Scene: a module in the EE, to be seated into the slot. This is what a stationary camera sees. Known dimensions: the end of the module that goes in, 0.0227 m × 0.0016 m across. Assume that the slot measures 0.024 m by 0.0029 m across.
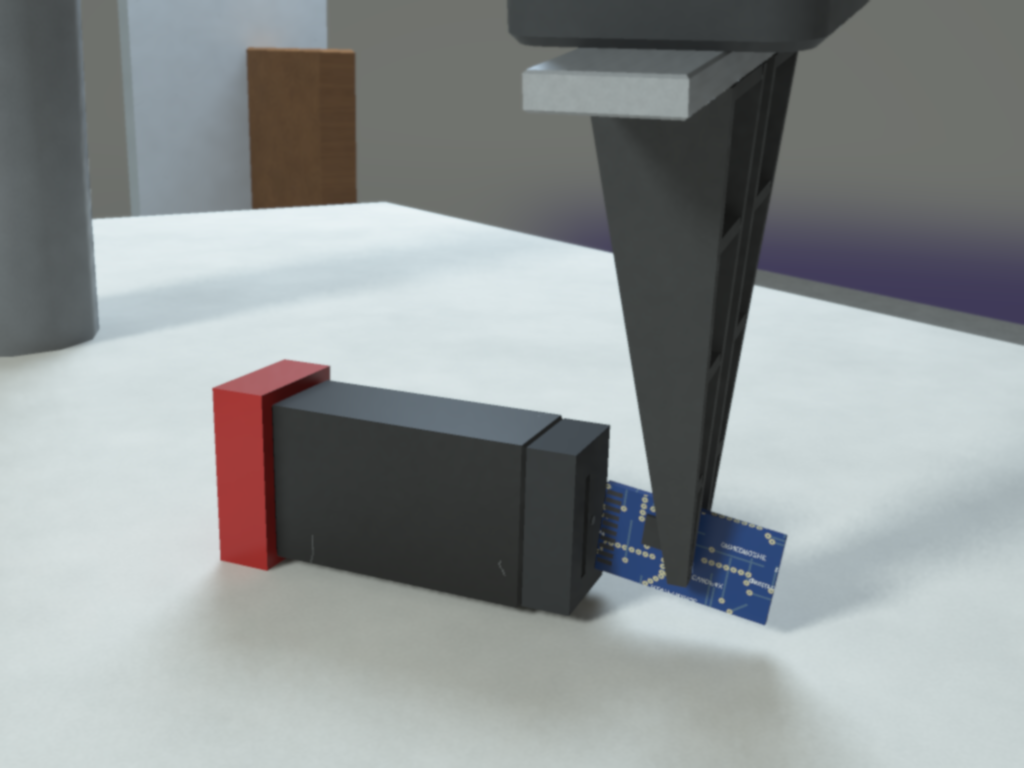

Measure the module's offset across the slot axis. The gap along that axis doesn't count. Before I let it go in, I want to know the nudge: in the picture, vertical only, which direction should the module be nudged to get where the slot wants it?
Down
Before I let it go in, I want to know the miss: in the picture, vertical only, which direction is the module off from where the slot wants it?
Up
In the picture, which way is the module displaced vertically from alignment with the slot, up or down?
Up
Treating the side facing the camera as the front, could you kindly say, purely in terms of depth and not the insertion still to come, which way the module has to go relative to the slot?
Toward the front
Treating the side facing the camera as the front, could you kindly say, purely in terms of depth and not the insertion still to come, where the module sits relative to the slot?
Behind it
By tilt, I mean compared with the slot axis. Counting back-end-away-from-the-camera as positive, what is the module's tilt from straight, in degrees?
3 degrees
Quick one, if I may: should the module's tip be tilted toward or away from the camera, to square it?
Away
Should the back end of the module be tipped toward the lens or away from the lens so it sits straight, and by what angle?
Toward the lens, 3°
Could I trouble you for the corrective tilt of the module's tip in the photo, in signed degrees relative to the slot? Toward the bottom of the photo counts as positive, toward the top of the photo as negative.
+7°
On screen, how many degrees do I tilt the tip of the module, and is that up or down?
7°, down
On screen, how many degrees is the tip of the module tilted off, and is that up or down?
7°, up
